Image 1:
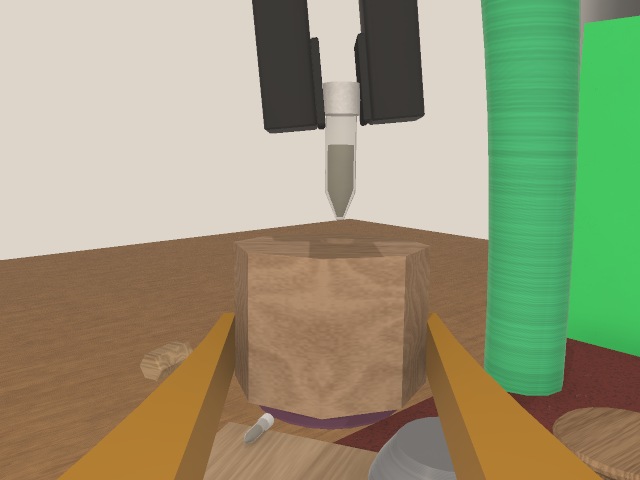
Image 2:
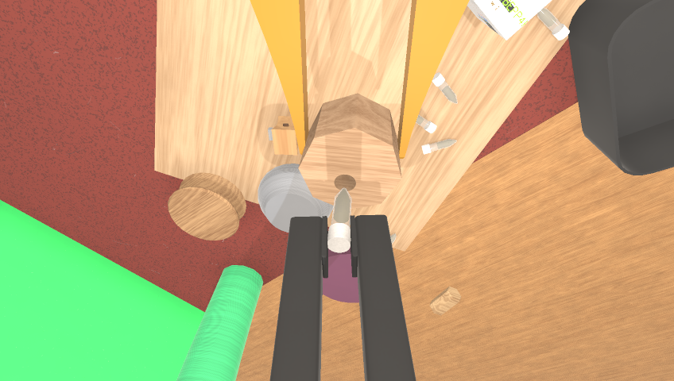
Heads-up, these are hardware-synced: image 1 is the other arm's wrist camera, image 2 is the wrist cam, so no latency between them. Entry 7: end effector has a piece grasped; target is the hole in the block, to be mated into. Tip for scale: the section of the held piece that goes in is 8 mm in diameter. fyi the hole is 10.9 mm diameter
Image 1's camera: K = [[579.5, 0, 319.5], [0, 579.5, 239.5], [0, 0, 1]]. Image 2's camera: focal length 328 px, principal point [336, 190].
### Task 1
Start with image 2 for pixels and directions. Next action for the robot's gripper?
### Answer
It's lined up and straight, so push it straight in.

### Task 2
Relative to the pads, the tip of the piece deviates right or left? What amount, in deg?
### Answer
6° right

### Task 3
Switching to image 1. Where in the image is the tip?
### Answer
[339, 219]

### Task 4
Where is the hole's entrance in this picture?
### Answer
[339, 240]

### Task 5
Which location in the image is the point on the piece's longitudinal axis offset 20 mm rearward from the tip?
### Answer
[340, 143]

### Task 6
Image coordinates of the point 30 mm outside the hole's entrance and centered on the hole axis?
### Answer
[340, 126]

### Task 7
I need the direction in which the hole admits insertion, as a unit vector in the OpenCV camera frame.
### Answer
[-0.01, 0.99, 0.13]

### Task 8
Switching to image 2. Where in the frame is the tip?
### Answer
[344, 189]

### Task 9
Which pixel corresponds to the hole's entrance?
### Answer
[345, 183]

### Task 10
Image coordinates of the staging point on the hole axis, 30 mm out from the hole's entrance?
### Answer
[340, 226]

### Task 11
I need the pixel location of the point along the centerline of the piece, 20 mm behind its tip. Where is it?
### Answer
[341, 218]

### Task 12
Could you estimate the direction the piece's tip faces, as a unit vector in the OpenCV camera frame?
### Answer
[0.08, -0.65, 0.76]

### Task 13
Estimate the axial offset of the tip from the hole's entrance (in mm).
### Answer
5.7

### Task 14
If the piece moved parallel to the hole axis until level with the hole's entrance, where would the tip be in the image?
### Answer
[344, 181]

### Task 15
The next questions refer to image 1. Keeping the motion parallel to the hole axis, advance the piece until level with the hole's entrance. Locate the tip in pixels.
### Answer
[339, 241]
